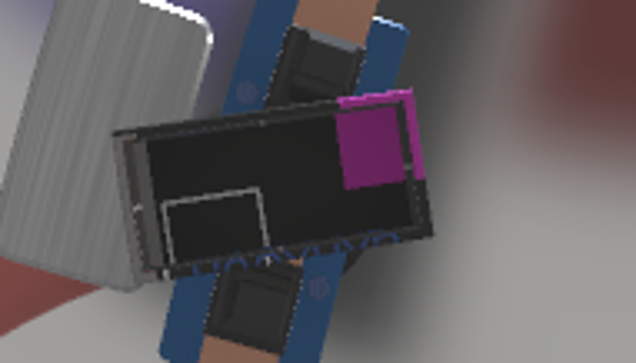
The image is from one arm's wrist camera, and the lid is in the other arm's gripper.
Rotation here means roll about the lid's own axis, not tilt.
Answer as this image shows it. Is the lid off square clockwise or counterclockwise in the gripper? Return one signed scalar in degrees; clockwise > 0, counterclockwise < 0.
-25
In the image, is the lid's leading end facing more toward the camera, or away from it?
Toward
